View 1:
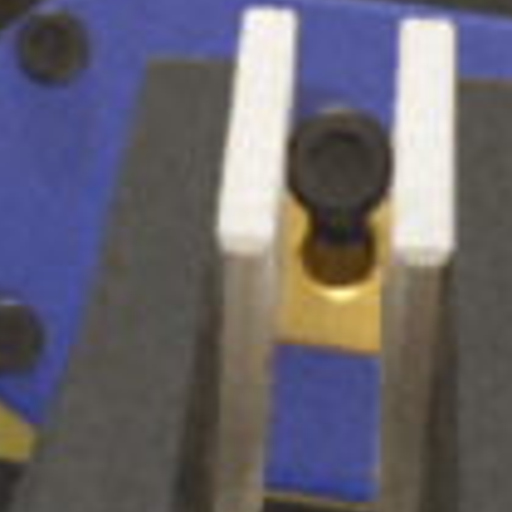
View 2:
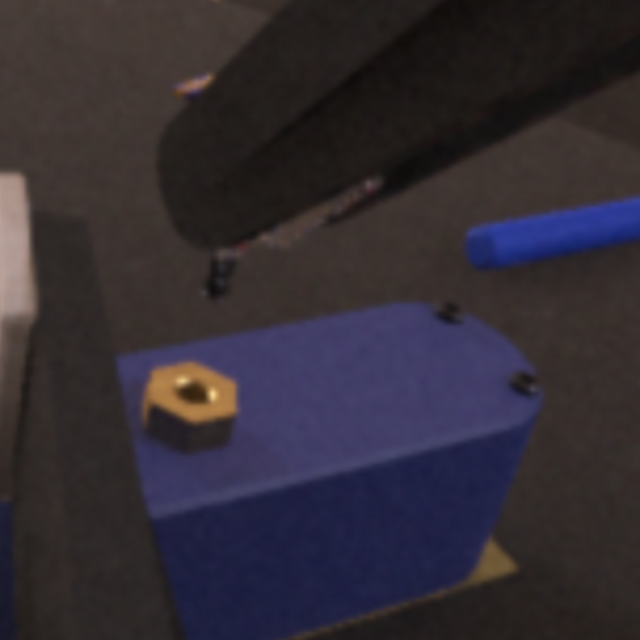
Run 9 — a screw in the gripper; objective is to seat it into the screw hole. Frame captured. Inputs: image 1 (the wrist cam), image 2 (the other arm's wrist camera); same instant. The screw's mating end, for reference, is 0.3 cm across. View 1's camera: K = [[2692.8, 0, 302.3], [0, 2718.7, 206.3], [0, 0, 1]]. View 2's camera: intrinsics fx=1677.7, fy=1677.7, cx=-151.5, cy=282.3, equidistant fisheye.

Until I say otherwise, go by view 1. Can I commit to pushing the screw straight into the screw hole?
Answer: Yes. It's lined up and straight, so slide it straight in.
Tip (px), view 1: (338, 220)
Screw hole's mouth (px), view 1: (339, 250)
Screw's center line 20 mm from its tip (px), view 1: (339, 160)
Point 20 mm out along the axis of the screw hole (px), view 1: (343, 203)
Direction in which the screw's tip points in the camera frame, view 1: [0.01, 0.13, 0.99]
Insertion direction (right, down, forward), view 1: [0.00, 0.12, 0.99]
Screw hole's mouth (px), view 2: (193, 391)
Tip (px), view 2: (215, 293)
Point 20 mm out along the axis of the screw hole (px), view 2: (228, 243)
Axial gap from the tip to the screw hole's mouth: 13.5 mm
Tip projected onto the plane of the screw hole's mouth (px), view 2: (192, 392)
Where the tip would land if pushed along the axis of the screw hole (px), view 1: (336, 250)
